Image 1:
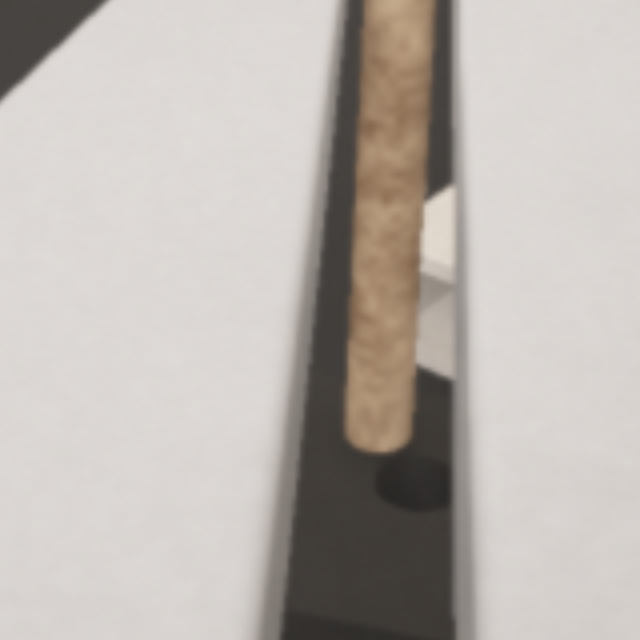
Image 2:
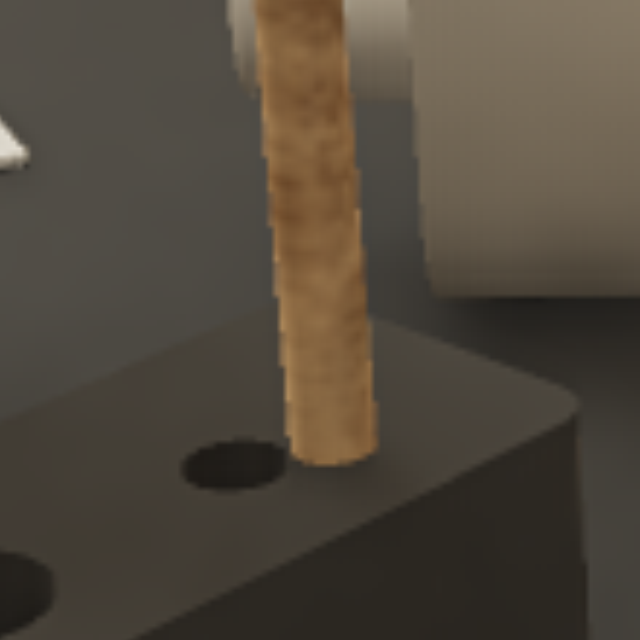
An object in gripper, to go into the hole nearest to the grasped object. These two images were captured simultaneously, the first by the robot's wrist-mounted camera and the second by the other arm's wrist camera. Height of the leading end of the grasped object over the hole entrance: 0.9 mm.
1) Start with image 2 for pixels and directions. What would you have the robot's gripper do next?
Shift the object 6.1 mm left. Then push it straight in.
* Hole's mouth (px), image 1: (418, 483)
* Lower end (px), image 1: (378, 430)
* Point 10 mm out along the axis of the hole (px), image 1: (425, 370)
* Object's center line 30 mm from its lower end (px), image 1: (395, 90)
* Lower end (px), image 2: (333, 445)
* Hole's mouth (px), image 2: (235, 465)
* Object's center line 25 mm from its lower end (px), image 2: (303, 64)
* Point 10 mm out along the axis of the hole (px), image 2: (224, 316)
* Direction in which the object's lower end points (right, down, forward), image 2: [0.05, 0.96, 0.27]
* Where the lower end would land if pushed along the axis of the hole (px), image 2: (334, 459)
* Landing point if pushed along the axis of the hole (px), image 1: (377, 441)
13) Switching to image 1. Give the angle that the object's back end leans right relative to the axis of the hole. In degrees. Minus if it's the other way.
0
